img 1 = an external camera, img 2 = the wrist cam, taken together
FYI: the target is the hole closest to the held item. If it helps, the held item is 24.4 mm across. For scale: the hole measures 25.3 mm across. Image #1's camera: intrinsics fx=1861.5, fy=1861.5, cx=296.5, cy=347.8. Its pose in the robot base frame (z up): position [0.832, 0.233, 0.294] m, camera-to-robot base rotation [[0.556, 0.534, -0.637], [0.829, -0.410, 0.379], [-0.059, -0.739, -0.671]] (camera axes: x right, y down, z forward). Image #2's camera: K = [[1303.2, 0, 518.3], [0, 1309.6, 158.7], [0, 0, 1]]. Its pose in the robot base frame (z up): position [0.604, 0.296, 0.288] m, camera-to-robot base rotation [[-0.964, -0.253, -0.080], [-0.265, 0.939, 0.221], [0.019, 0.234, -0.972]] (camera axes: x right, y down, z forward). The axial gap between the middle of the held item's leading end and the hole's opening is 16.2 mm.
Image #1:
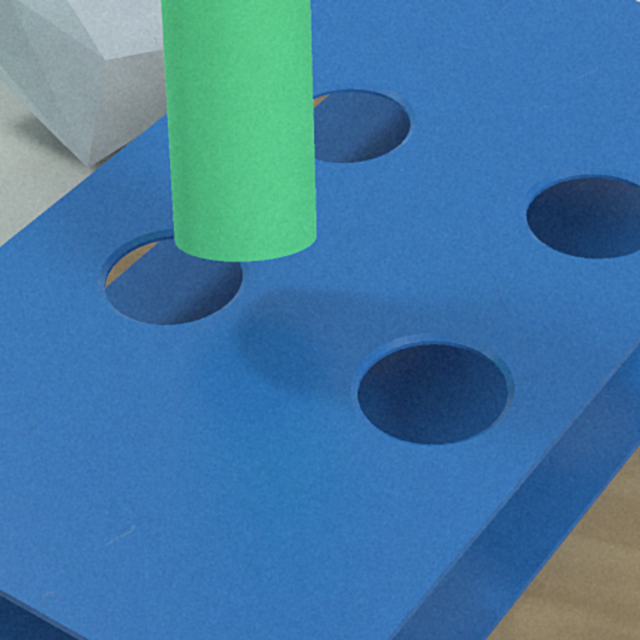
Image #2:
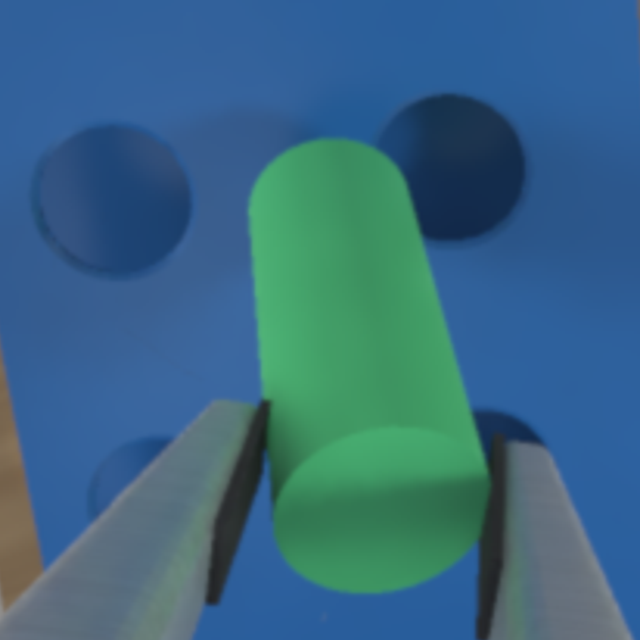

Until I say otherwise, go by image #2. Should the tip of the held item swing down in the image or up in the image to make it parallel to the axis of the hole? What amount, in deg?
Down, 15.6 deg
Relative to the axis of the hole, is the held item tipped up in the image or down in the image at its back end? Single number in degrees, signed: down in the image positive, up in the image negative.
15.6
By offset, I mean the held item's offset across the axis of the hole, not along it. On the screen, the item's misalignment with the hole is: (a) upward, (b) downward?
(b) downward
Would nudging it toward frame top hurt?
No
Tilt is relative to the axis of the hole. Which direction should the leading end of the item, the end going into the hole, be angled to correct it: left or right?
right
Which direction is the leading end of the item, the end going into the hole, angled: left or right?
left
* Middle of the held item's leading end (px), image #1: (245, 237)
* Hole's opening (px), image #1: (173, 275)
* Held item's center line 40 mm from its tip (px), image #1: (236, 5)
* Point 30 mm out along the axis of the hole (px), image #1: (155, 140)
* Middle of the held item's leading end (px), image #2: (330, 209)
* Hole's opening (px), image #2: (449, 170)
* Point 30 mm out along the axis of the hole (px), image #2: (442, 221)
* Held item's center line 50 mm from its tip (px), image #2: (368, 423)
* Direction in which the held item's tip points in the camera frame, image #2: [-0.22, -0.48, 0.85]
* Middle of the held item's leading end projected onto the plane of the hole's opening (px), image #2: (342, 182)
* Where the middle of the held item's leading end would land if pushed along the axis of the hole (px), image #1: (252, 308)
